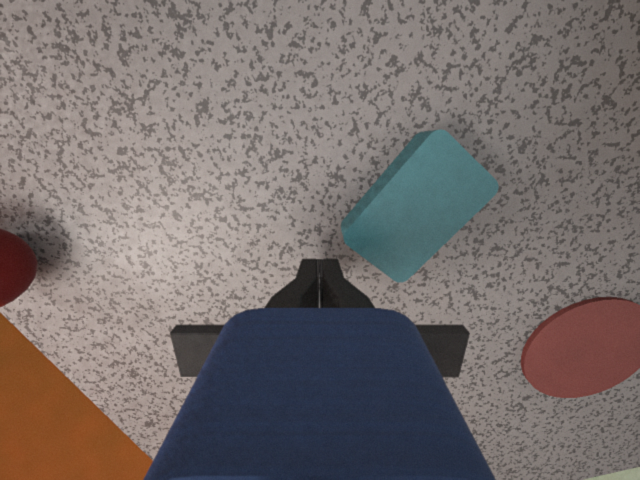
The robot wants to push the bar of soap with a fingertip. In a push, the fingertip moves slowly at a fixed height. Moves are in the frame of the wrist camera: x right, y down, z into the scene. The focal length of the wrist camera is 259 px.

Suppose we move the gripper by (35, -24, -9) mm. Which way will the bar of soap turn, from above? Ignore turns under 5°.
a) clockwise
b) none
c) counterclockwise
b

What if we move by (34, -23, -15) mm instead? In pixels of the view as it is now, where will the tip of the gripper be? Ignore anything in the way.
(376, 238)

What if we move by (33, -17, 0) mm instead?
(371, 247)

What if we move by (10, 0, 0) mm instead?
(335, 273)

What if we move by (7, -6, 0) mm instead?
(330, 264)
